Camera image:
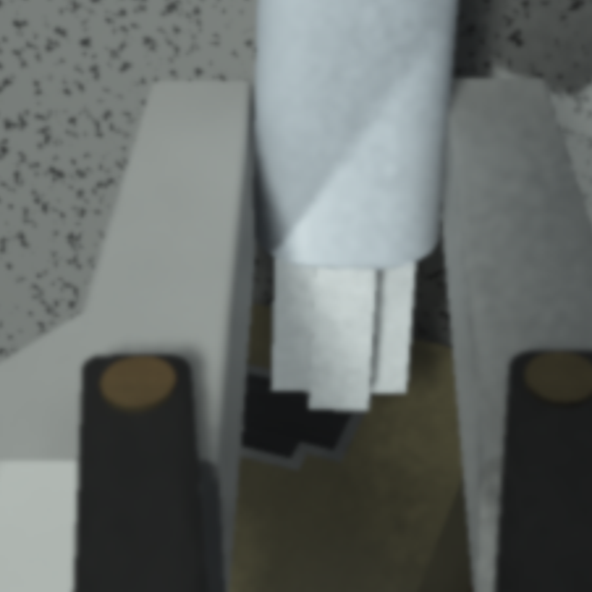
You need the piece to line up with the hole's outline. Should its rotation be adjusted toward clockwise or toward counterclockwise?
It should be adjusted toward clockwise.
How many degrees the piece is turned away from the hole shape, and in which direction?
20° counterclockwise
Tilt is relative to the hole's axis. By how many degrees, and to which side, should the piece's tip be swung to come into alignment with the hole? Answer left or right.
3 degrees, right
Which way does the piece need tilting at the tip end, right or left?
Right
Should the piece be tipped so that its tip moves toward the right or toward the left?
Its tip should move toward the right.
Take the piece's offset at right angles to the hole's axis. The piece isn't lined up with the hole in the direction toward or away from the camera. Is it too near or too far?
Too near
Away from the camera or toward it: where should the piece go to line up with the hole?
Away from it
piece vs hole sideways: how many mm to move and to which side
5 mm, left
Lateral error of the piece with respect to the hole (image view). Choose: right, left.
Right
